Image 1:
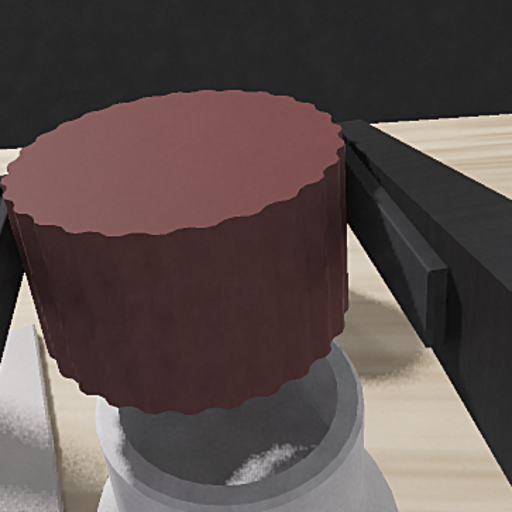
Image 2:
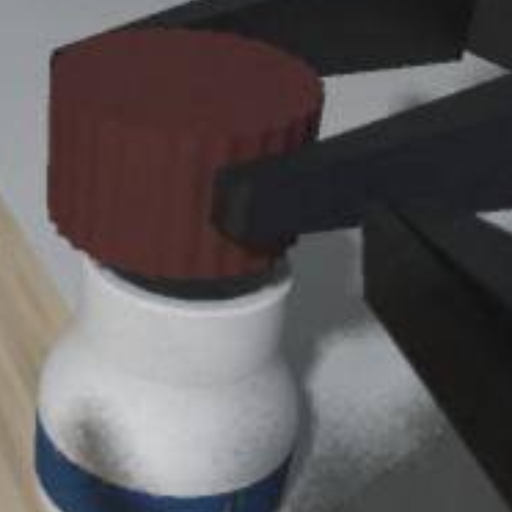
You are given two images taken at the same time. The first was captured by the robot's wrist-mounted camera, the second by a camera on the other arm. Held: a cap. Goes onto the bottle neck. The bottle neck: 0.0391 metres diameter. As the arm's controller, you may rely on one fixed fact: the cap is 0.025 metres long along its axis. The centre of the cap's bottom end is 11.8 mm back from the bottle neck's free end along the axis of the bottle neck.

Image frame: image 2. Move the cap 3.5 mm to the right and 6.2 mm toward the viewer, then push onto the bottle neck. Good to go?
No. That move goes the wrong way. Move the cap 3.5 mm to the right and 6.2 mm away from the viewer. Then guide it straight on.
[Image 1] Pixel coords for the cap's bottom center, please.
(193, 299)
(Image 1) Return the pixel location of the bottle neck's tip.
(225, 387)
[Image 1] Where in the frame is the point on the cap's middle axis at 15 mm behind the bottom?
(179, 211)
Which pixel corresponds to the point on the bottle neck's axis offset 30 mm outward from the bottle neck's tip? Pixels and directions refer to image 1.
(202, 215)
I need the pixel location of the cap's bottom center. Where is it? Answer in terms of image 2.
(174, 210)
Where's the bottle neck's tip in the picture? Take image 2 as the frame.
(188, 254)
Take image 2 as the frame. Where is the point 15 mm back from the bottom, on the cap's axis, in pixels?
(181, 131)
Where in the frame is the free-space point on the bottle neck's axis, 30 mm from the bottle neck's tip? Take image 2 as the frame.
(209, 101)
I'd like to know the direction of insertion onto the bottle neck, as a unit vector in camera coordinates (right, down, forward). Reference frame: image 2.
[-0.07, 0.84, 0.54]
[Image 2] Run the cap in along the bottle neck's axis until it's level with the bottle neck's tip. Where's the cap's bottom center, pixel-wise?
(166, 268)
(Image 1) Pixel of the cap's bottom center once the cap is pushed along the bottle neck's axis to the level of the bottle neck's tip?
(202, 358)
